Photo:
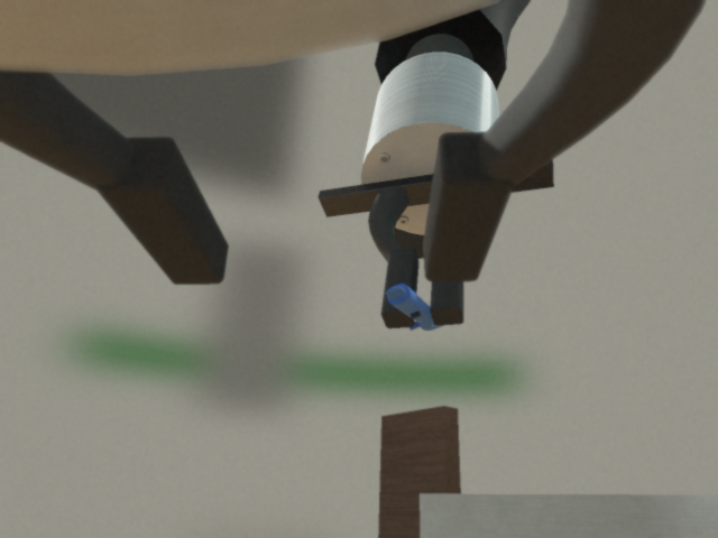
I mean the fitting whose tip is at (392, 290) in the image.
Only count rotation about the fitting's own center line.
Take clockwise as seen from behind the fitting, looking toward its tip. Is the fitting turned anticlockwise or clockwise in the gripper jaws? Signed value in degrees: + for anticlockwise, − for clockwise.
-18

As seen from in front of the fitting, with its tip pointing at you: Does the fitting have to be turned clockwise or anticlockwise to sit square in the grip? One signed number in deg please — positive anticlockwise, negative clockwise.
-18

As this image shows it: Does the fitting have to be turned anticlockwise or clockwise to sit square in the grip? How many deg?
clockwise, 18°

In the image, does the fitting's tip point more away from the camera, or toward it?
toward

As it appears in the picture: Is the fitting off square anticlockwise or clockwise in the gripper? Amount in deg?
anticlockwise, 18°
